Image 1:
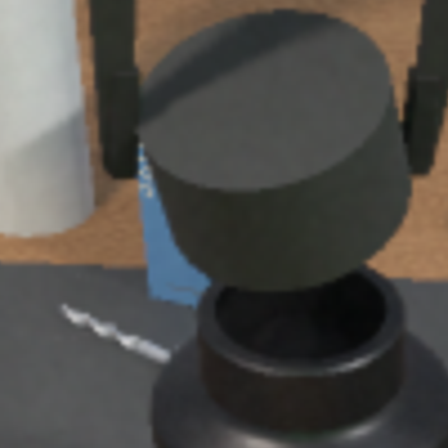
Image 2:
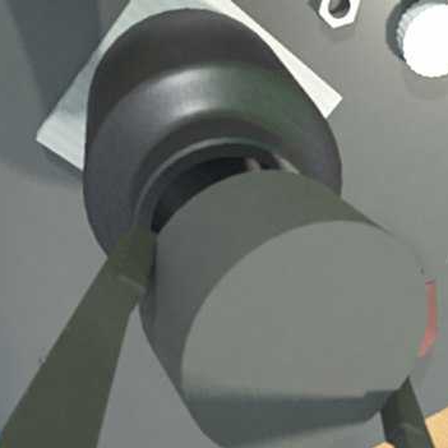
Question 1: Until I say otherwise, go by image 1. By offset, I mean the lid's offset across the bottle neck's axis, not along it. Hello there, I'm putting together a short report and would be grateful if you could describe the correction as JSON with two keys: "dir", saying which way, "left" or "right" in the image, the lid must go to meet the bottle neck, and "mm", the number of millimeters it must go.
{"dir": "right", "mm": 1.6}
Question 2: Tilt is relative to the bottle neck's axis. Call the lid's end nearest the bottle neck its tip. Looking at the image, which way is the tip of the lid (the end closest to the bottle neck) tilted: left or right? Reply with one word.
right
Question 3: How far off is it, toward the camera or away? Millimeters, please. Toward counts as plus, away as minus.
+1.4 mm
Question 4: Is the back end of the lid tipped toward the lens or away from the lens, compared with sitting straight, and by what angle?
Toward the lens, 10.2°
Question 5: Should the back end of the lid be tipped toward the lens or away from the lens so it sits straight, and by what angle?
Away from the lens, 10.2°
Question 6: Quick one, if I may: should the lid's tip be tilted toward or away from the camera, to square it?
Toward
